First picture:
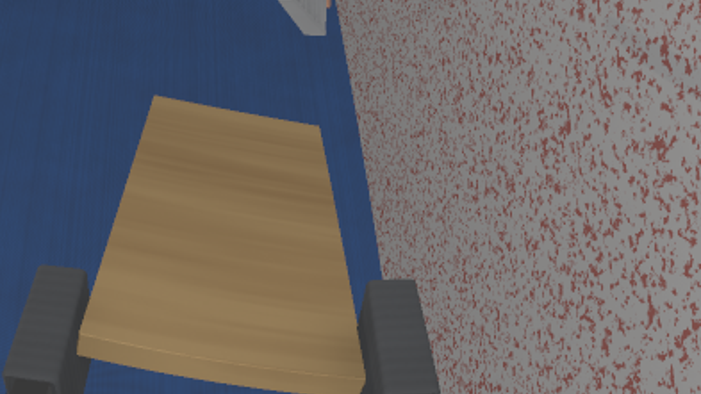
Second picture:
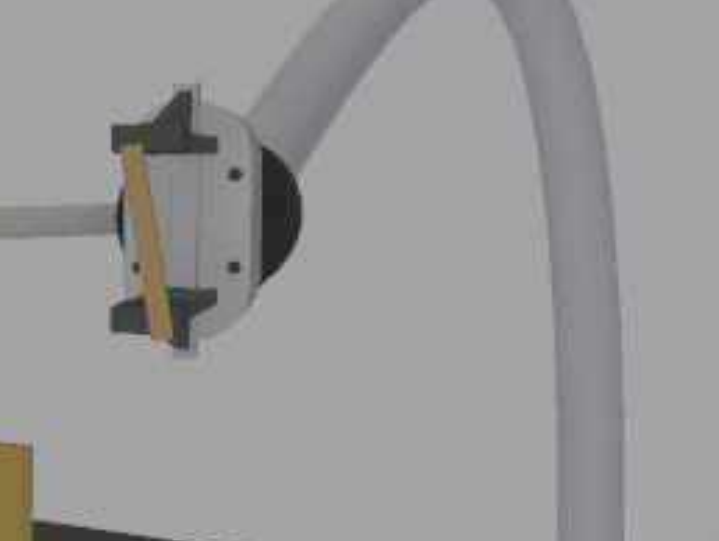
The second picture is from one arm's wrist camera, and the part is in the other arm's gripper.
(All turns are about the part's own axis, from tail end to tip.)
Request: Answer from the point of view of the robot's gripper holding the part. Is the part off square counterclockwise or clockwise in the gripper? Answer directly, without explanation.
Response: clockwise

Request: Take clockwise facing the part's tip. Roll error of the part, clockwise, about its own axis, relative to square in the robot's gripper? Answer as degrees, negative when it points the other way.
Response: -10

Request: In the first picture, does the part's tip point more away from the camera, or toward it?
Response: away

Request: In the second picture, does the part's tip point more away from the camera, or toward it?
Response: toward
